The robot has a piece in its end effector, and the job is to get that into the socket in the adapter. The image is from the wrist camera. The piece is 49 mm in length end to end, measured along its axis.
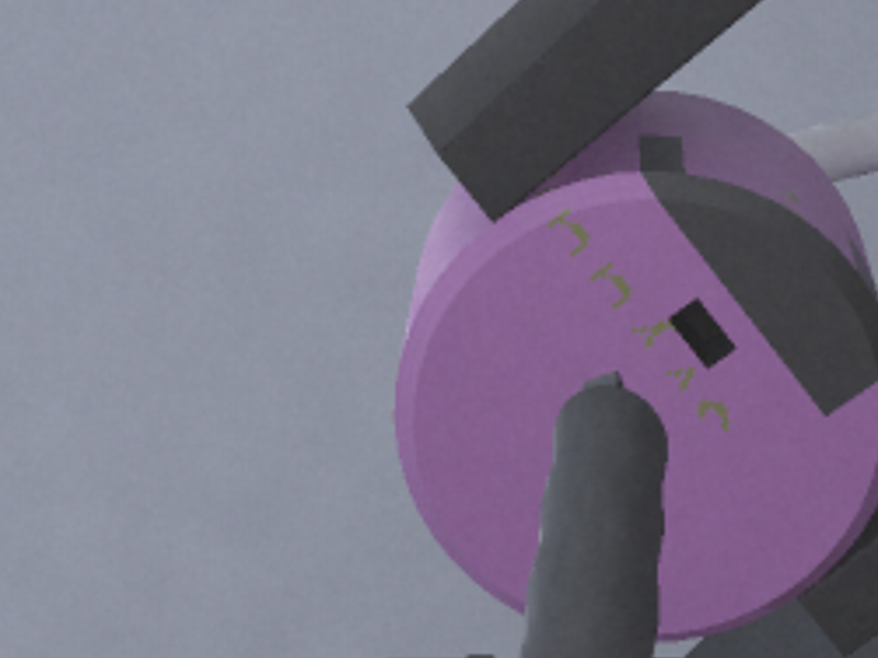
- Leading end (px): x=614, y=407
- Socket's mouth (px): x=702, y=333
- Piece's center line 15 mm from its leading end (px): x=602, y=519
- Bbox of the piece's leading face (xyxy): [584, 368, 644, 446]
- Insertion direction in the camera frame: [0.05, -0.48, 0.88]
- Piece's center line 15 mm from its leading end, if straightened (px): x=616, y=523
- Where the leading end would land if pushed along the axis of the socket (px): x=611, y=214
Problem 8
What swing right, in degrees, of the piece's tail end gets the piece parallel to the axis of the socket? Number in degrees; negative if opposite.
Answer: 3
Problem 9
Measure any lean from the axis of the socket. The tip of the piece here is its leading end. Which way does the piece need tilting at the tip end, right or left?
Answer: Left
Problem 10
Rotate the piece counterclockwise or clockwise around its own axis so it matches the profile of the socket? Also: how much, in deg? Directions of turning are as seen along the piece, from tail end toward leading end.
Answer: 16° counterclockwise
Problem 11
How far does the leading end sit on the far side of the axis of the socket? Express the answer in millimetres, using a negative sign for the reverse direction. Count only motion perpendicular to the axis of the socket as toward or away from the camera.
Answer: -8.9
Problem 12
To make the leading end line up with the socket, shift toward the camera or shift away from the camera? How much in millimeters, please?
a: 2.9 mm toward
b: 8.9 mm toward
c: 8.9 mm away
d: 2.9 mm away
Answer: c
